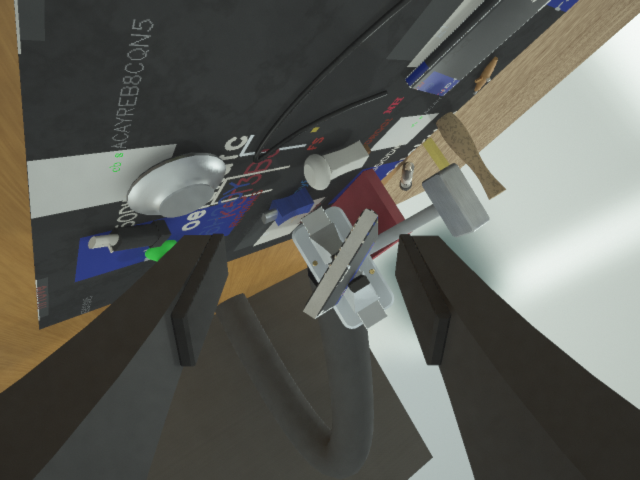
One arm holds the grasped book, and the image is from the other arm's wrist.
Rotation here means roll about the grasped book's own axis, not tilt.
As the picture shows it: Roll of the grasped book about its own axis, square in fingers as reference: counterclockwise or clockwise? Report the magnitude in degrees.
27.6° counterclockwise
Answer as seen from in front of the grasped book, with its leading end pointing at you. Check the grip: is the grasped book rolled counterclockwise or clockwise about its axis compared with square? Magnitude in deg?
27.6° counterclockwise
